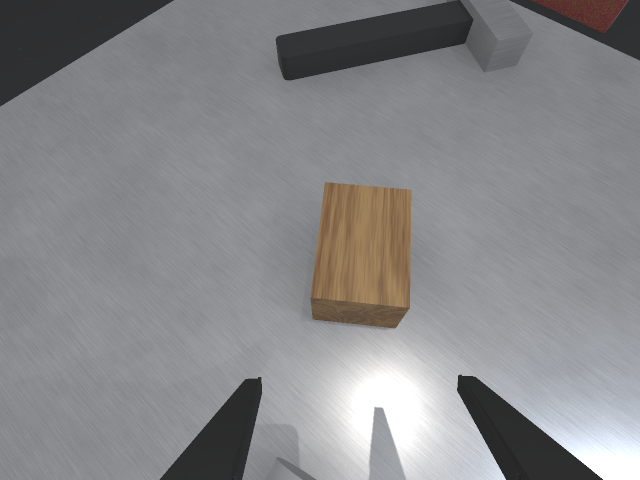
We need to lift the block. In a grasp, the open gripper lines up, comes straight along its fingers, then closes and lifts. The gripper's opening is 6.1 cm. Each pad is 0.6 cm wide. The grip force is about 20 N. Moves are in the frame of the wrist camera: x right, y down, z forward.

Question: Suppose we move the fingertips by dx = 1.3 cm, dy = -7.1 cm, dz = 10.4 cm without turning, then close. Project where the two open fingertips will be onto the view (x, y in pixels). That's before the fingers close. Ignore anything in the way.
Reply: (311, 196) and (416, 194)

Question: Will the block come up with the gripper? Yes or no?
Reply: Yes
